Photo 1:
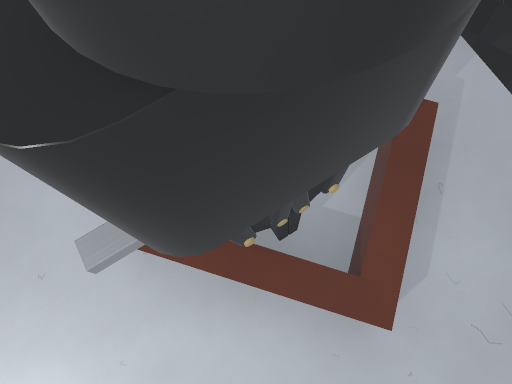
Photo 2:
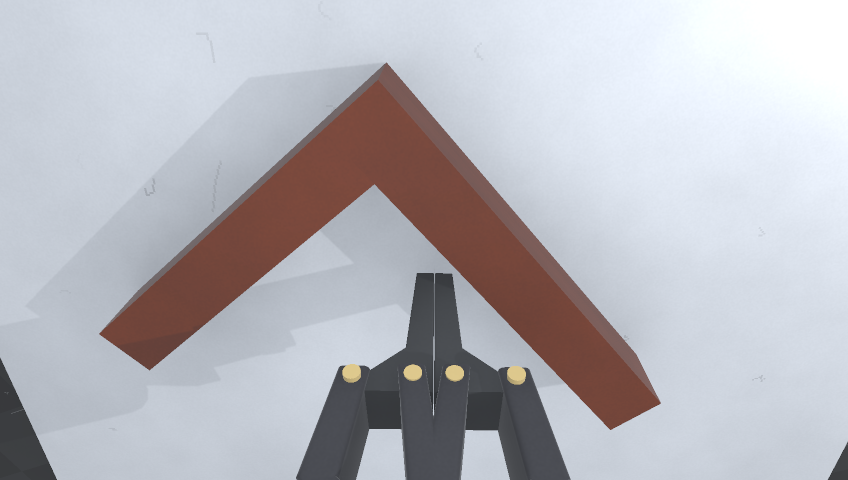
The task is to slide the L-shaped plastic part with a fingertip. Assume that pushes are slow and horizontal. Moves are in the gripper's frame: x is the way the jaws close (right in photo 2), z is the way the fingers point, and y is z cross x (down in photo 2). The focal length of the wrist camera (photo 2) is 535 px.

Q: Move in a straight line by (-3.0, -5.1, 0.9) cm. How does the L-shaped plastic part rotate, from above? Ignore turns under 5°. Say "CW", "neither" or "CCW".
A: neither

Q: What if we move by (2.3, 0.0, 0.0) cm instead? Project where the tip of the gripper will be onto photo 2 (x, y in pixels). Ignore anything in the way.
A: (507, 293)
